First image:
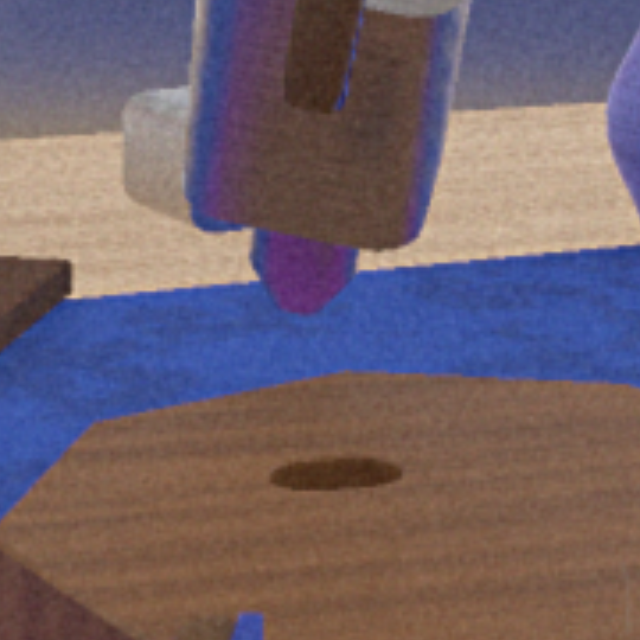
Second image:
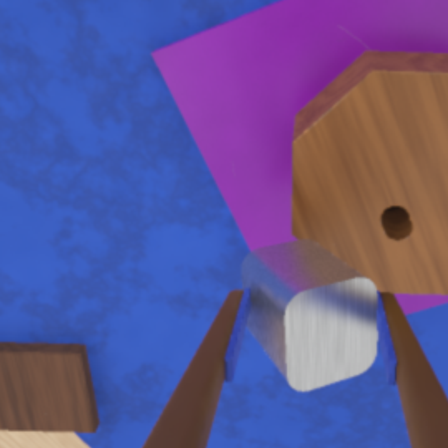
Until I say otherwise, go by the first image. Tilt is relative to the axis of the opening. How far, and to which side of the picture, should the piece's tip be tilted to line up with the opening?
6° to the right

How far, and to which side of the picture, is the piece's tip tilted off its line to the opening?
6° to the left

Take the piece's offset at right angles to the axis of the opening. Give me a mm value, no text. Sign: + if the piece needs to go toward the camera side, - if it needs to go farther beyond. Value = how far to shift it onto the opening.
41

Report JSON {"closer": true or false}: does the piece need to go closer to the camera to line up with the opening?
{"closer": true}

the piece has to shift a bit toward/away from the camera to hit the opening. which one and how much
toward, 41 mm

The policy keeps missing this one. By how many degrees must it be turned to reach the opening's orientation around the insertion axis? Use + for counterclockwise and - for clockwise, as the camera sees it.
22°

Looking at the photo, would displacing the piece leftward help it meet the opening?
No

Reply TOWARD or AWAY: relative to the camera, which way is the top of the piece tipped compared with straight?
TOWARD
